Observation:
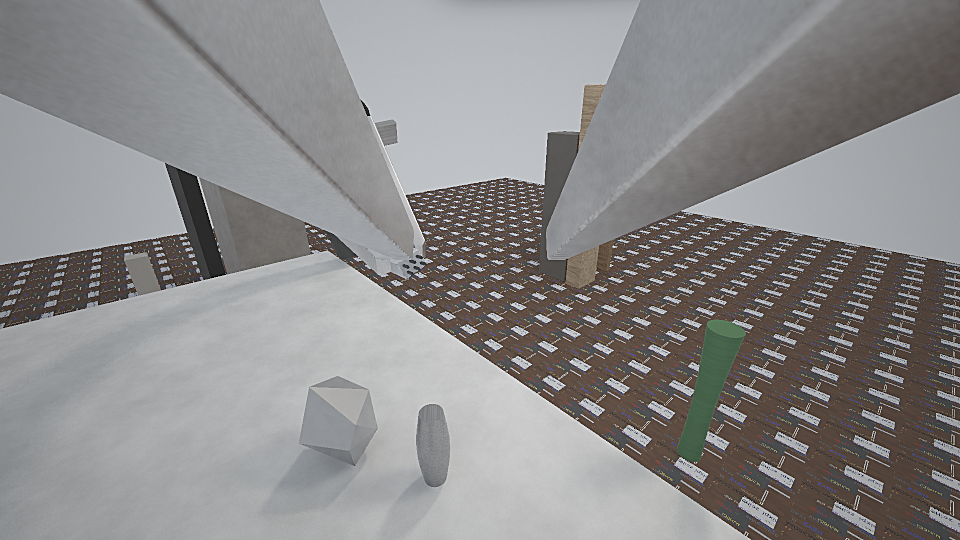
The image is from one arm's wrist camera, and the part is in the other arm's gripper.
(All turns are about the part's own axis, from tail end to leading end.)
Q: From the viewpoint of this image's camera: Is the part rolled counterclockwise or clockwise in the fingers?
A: counterclockwise

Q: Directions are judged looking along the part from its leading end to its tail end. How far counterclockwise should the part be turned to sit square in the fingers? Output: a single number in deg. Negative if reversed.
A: -15
